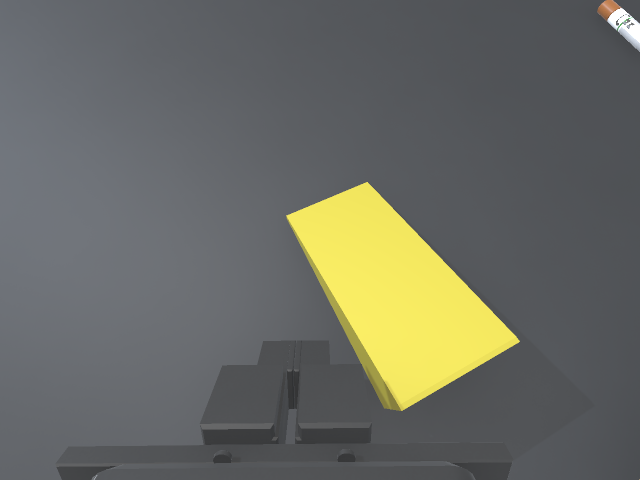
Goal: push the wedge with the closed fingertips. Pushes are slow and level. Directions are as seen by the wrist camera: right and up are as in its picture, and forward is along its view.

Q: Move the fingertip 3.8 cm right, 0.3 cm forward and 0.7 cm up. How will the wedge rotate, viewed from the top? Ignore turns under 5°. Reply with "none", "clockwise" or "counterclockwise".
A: counterclockwise

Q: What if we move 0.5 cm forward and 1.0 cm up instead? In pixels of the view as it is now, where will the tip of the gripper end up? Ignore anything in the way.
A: [297, 331]

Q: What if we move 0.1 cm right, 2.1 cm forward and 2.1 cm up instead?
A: [302, 301]
